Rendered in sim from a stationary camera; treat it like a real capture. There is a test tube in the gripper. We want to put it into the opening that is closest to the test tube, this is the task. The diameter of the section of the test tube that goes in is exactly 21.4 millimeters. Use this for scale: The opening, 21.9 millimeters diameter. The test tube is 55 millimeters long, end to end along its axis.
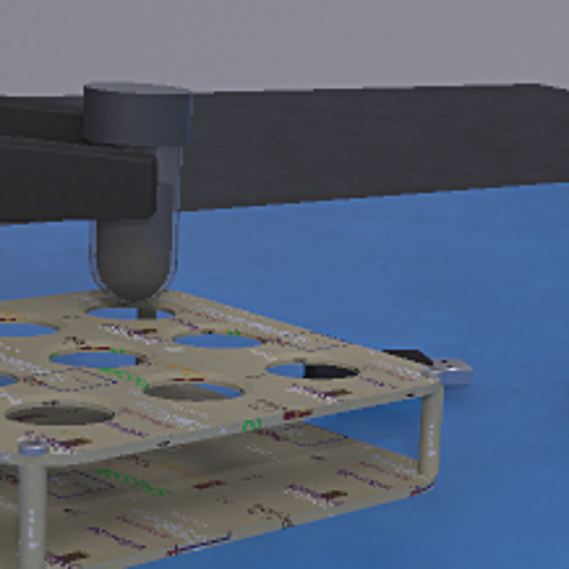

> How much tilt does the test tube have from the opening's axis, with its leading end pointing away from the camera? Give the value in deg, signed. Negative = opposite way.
-2
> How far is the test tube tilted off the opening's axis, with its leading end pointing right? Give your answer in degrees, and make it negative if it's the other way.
0
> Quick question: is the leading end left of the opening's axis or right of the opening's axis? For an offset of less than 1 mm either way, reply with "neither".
neither
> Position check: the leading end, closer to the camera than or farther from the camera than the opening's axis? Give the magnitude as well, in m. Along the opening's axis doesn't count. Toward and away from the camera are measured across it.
Hard to tell from this view: probably between 0.0060 m closer and 0.0070 m farther. I'd look again from closer, or from another side.
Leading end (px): [132, 302]
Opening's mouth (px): [130, 308]
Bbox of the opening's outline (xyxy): [85, 298, 175, 318]
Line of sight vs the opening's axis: 77°
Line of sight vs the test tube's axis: 79°
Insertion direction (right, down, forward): [-0.10, 0.97, 0.22]
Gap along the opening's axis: 0.0011 m
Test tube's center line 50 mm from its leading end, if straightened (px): [137, 107]
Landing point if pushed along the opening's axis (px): [132, 306]
